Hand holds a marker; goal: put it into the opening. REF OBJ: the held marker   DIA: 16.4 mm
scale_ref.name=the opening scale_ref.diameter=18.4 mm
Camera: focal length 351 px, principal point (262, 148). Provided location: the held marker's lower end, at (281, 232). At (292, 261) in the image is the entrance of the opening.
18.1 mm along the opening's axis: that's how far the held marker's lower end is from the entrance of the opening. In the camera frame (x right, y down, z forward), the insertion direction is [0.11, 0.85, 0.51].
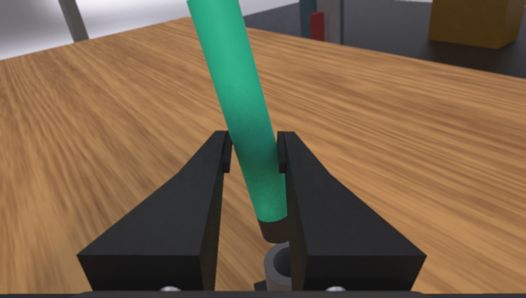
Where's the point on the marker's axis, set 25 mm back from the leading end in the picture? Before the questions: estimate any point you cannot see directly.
(267, 185)

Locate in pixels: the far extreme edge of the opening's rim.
(290, 246)

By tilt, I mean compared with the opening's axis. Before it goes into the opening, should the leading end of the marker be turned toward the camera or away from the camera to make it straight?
away

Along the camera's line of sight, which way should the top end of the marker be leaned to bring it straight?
Toward the camera

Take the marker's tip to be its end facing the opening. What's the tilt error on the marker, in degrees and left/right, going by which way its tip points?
8° right

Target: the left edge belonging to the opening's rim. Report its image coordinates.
(273, 262)

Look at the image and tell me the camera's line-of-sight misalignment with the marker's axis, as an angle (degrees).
52

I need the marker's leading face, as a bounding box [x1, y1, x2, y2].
[265, 221, 297, 243]

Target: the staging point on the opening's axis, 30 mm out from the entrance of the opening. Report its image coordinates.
(287, 212)

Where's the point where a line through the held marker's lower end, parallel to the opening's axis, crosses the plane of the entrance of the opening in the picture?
(284, 260)
